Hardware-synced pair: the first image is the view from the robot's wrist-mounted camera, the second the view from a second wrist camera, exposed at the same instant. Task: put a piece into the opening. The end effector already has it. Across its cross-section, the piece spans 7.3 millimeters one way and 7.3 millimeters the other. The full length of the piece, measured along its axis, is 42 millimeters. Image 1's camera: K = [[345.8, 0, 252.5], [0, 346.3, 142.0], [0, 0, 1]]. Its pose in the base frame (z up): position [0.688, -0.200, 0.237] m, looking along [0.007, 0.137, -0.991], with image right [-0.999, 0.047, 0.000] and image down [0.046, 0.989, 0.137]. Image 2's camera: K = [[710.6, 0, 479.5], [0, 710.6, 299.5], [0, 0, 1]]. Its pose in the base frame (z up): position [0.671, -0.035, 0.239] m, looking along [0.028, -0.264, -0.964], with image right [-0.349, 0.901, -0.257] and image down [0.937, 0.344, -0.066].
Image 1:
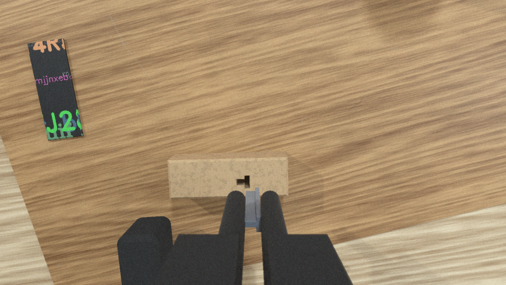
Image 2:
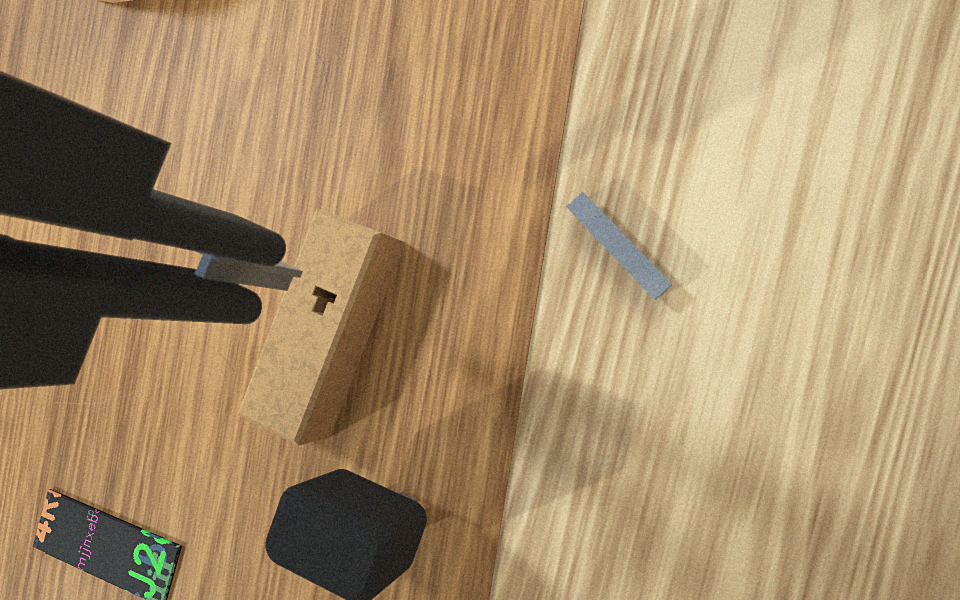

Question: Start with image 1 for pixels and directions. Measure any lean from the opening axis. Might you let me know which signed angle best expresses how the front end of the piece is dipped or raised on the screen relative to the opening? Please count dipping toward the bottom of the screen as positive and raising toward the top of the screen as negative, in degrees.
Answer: -2°
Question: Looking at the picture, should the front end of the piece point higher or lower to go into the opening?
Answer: lower
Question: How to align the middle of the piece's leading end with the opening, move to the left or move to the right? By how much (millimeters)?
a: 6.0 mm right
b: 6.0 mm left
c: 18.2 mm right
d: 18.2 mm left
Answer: b
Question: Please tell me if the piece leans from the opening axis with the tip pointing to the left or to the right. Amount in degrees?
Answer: 0 degrees
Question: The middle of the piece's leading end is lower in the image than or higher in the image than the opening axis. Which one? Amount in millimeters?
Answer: Higher, 0.2 mm
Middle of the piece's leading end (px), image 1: (252, 193)
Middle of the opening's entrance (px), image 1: (243, 182)
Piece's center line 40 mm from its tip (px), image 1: (253, 222)
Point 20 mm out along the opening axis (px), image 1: (242, 191)
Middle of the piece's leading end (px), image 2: (288, 277)
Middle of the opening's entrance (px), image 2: (321, 302)
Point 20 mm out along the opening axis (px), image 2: (290, 298)
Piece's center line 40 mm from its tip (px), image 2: (209, 263)
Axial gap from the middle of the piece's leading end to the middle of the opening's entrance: 25.6 mm
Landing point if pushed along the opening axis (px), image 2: (328, 285)
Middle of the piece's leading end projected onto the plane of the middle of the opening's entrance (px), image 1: (252, 182)
